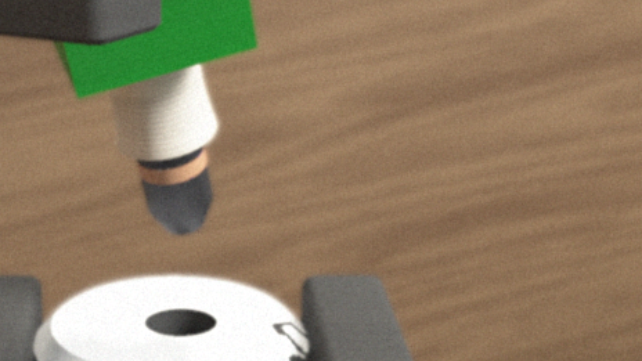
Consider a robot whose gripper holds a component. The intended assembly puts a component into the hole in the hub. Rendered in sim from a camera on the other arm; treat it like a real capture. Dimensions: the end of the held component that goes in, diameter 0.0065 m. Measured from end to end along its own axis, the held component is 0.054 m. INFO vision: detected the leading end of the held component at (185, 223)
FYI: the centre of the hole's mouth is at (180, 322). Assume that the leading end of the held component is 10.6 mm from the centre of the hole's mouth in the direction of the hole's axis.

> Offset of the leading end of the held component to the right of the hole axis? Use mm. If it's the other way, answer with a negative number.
0.5

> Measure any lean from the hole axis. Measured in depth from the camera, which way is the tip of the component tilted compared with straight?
Away from the camera

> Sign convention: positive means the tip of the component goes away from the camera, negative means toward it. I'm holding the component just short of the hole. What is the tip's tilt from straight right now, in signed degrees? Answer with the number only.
15

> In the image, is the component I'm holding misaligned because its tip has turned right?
Yes

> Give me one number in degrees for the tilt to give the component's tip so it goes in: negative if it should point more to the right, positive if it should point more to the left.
+10°
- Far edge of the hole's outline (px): (180, 307)
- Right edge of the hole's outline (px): (217, 321)
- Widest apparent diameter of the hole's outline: 74 px
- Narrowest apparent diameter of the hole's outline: 30 px
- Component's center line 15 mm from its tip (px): (156, 88)
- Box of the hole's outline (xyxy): [144, 307, 217, 337]
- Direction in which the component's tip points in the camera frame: [0.18, 0.82, 0.54]
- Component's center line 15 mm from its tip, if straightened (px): (184, 72)
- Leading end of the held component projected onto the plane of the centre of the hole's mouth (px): (185, 323)
